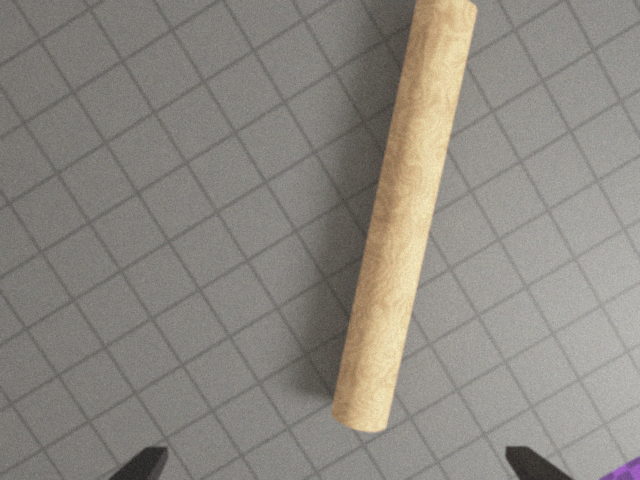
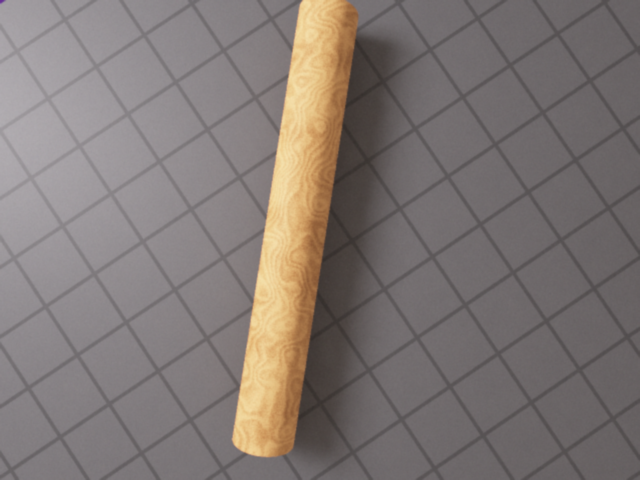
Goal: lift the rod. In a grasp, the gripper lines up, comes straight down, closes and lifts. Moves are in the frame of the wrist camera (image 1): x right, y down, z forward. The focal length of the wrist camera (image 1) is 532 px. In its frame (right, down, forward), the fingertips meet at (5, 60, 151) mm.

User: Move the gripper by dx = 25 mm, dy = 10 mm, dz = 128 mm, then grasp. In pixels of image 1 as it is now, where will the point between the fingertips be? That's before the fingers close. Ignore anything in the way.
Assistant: (377, 373)

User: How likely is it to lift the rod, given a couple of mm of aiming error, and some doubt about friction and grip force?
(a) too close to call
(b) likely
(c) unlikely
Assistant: b

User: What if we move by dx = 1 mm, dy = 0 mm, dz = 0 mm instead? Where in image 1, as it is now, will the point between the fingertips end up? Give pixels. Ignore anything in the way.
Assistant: (339, 450)

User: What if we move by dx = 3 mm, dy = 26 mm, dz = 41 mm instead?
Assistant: (341, 478)
